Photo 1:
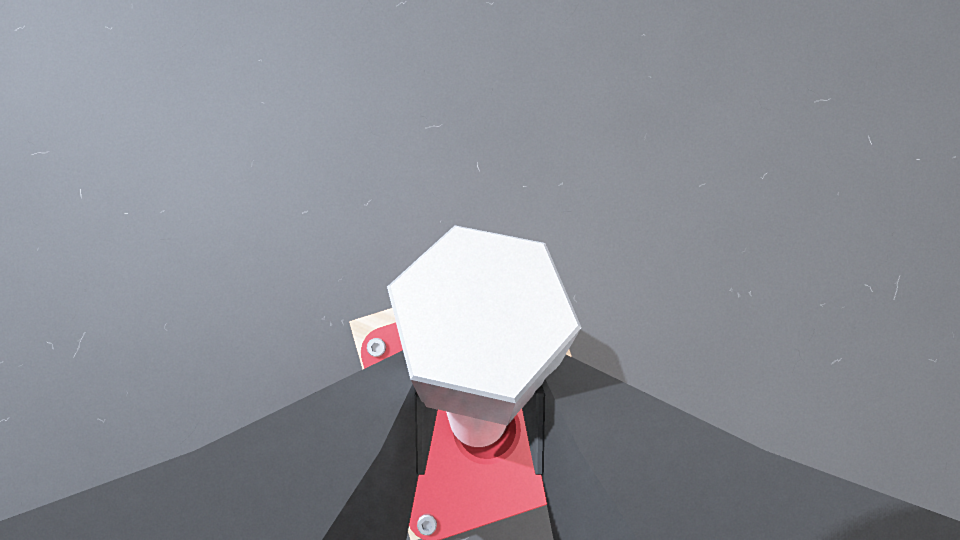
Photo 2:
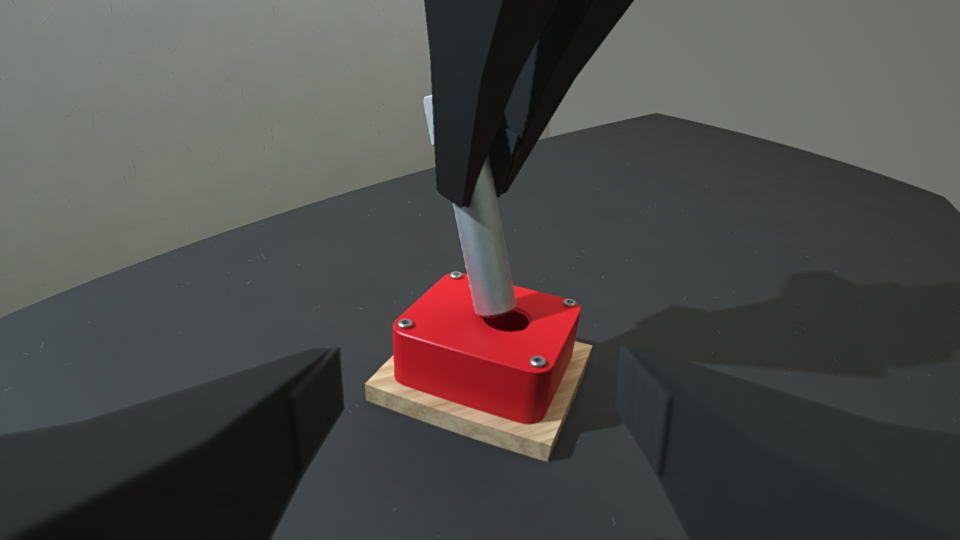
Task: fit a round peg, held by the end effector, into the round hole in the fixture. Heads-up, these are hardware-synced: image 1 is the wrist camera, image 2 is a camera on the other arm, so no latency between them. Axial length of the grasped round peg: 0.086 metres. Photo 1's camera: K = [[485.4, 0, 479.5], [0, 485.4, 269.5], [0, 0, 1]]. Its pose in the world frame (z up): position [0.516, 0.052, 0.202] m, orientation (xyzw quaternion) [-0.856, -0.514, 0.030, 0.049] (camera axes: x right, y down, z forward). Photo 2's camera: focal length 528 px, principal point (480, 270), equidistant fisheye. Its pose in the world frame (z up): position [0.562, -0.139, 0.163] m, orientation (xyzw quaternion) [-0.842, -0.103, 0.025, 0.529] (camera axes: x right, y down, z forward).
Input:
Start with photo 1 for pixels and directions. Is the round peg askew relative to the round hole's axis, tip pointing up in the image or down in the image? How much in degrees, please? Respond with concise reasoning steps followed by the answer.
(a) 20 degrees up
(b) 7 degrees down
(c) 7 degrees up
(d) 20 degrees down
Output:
Tip at (478, 417)
50 mm back along its center line: (479, 373)
If it were straight, that would be at (477, 467)
The difference has a component of 90.1 px up in the image
At about 5.34 px/mm, that's 90.1 / 5.34 = 16.9 mm
Its back end leans asin(16.9 / 50) = 20° that way, so its tip points down in the image
Final answer: d
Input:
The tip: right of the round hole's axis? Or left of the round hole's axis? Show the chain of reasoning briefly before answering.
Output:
Tip at (478, 417), round hole at (486, 429)
Gap along the axis ≈ 2.4 mm
Pushed straight in, it lands at (478, 415)
Its miss has a component of 8.6 px left
Scale that way ≈ 3.4 px/mm
Offset = 8.6 / 3.4 = 2.5 mm
Final answer: left
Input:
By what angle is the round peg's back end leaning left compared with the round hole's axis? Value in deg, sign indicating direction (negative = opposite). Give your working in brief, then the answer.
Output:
Tip at (478, 417)
50 mm back along its center line: (479, 373)
If it were straight, that would be at (477, 467)
The difference has a component of 2.5 px right
At about 5.19 px/mm, that's 2.5 / 5.19 = 0.5 mm
Its back end leans asin(0.5 / 50) = 1° that way, so its tip points left
Final answer: -1
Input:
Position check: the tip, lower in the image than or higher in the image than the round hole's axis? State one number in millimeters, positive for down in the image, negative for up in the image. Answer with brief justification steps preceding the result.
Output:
Tip at (478, 417), round hole at (486, 429)
Gap along the axis ≈ 2.4 mm
Pushed straight in, it lands at (478, 415)
Its miss has a component of 13.5 px up in the image
Scale that way ≈ 3.5 px/mm
Offset = 13.5 / 3.5 = 3.9 mm
Final answer: -3.9
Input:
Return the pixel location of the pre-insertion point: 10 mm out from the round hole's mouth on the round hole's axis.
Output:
(487, 437)
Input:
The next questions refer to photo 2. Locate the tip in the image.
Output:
(496, 311)
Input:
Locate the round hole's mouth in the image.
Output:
(507, 318)
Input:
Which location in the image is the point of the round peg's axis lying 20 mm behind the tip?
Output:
(486, 263)
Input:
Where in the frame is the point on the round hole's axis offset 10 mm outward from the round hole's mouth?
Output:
(509, 296)
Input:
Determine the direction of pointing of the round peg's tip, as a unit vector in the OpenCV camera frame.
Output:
[0.19, 0.96, 0.22]
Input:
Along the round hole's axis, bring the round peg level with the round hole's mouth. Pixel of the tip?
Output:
(496, 316)
